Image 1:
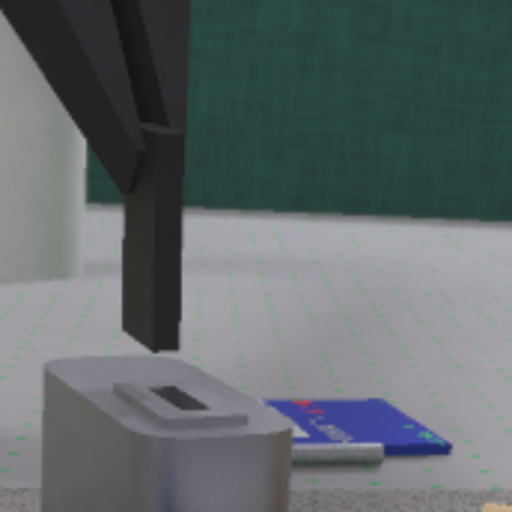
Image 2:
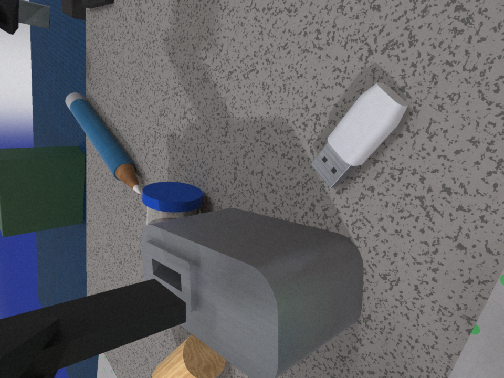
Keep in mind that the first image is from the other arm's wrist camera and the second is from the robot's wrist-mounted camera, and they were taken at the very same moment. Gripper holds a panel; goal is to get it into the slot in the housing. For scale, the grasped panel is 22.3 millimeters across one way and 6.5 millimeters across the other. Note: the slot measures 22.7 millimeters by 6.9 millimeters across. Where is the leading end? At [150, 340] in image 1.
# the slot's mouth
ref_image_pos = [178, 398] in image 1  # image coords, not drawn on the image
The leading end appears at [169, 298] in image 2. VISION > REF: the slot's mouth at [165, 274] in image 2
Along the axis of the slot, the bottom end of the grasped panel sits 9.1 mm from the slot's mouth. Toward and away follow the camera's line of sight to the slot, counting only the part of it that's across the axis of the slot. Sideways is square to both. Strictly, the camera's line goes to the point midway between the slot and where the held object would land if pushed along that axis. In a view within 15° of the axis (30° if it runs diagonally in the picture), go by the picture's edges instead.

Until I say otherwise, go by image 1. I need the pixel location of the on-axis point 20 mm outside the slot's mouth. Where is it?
[181, 307]
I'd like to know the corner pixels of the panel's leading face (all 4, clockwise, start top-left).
[121, 330], [148, 329], [180, 351], [152, 353]
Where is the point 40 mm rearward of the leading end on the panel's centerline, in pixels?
[152, 165]
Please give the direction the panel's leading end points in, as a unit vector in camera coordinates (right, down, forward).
[-0.03, 0.97, 0.25]
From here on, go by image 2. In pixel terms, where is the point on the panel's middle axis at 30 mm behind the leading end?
[70, 329]
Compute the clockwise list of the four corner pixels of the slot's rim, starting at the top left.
[151, 258], [180, 274], [181, 292], [152, 274]
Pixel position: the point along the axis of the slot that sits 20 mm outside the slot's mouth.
[114, 290]
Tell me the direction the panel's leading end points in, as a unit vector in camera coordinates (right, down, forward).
[0.76, -0.08, 0.64]
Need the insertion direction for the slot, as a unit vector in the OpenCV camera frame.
[0.74, -0.12, 0.67]
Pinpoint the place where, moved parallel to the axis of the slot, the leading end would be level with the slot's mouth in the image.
[192, 290]
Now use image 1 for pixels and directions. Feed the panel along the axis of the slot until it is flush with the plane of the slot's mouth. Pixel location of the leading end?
[148, 379]
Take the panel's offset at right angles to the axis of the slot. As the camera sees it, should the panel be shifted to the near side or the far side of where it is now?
the near side
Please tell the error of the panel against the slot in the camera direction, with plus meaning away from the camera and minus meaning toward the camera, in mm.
+17.8 mm
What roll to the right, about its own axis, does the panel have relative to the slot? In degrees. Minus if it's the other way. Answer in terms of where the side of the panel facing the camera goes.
-1.1
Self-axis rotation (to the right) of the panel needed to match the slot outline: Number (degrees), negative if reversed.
1.1
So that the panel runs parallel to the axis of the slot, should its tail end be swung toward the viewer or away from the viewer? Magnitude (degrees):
away, 3.0°
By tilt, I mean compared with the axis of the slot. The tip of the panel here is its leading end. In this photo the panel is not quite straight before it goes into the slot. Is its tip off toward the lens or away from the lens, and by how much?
Away from the lens, 3.0°
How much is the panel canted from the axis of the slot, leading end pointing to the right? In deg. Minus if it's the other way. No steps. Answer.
1.0
